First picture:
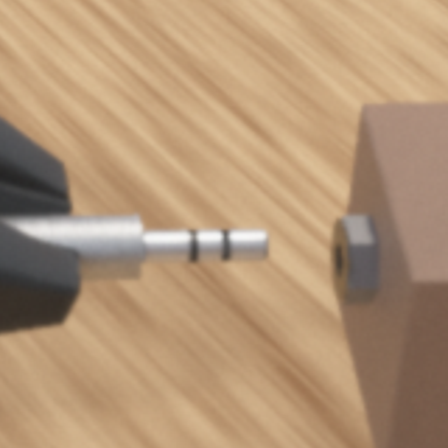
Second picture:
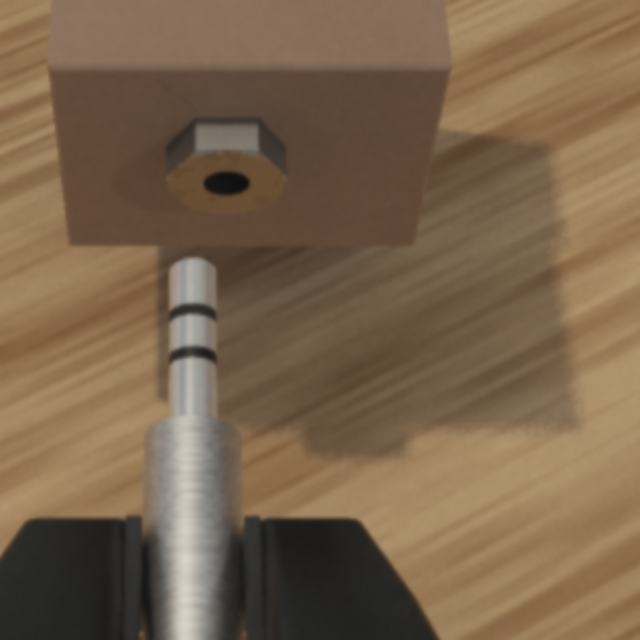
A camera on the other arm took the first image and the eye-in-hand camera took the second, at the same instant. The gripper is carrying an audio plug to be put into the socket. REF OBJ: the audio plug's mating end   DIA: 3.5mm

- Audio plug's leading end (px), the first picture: [267, 245]
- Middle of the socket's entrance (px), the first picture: [339, 260]
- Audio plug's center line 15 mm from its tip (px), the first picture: [129, 247]
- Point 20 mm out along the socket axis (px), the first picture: [154, 263]
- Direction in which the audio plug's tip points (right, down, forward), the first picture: [0.99, -0.02, 0.11]
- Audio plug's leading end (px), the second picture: [193, 264]
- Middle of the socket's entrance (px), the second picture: [226, 183]
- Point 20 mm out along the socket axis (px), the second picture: [229, 417]
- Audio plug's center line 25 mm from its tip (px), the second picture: [193, 588]
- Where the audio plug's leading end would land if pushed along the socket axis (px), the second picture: [193, 182]
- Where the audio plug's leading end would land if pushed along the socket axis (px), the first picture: [335, 243]
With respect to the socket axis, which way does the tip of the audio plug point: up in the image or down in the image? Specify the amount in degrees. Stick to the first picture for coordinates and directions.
0.0°
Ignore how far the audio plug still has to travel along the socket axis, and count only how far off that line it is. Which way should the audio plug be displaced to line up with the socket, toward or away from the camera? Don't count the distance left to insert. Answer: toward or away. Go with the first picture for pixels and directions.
toward
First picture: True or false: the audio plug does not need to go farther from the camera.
True
